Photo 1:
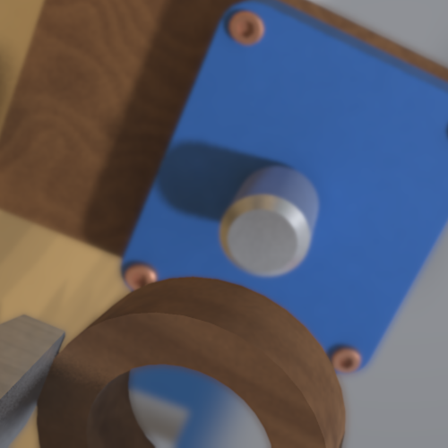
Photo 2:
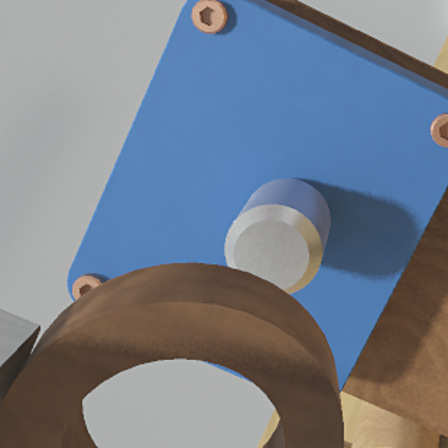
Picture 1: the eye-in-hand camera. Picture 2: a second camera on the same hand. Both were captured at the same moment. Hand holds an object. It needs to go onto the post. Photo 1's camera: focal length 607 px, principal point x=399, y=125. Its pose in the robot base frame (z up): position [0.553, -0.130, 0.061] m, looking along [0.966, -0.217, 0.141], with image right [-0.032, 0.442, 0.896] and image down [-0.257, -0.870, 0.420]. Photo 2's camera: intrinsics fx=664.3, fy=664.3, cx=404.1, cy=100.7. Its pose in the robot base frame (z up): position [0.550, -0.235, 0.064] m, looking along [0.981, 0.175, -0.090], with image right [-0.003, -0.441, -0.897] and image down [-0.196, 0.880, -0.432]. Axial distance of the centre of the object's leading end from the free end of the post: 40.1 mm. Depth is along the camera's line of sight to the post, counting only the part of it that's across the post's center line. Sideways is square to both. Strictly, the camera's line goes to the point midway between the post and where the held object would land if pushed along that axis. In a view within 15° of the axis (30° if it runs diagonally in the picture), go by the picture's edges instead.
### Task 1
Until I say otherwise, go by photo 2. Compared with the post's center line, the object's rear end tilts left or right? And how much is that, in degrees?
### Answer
right, 10°
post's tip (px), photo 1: x=262, y=241
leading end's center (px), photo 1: x=211, y=402
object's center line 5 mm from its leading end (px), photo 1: x=192, y=432
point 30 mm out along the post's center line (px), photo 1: x=219, y=344
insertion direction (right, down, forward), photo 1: [-0.02, -0.28, 0.96]
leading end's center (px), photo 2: x=186, y=400
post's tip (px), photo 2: x=271, y=255
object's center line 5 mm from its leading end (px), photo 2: x=179, y=433
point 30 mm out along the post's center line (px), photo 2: x=226, y=354
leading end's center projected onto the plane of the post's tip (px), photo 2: x=260, y=252
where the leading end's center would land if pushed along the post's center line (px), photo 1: x=272, y=244
